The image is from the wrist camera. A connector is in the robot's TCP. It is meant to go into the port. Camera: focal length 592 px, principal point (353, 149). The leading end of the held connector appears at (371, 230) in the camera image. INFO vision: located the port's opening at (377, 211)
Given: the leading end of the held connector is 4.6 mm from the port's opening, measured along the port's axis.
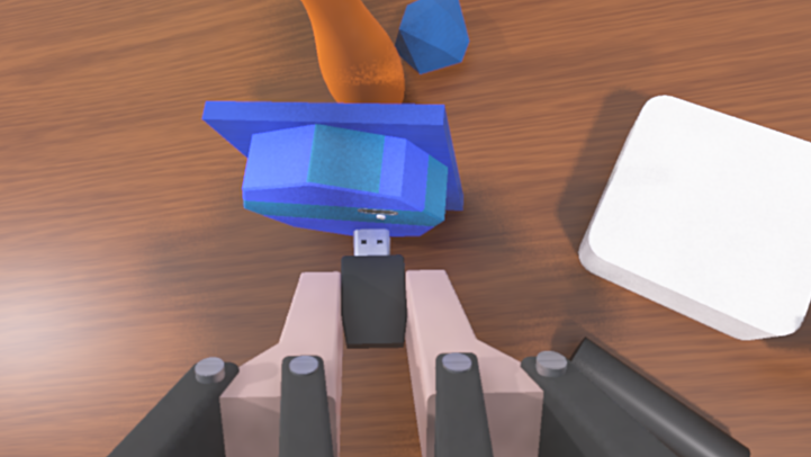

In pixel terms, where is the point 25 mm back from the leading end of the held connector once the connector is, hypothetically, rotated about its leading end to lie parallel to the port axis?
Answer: (358, 342)

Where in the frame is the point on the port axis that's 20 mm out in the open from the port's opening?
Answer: (368, 298)

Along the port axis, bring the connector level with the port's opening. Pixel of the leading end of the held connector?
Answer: (373, 212)

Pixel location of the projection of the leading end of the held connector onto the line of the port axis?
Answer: (375, 230)

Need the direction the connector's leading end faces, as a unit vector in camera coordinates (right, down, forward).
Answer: [-0.01, -0.85, 0.53]

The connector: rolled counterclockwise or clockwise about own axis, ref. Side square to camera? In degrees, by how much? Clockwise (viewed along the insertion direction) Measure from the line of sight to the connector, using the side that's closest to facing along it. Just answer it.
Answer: Clockwise, 1°

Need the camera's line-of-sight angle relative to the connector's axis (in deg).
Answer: 66°

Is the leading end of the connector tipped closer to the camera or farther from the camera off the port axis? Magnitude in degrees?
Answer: Farther, 13°

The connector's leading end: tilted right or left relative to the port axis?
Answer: Left

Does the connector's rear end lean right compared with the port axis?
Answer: Yes

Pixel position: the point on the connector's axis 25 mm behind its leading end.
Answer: (375, 339)

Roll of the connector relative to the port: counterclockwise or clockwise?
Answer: Clockwise

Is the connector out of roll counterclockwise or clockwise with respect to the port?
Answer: Clockwise
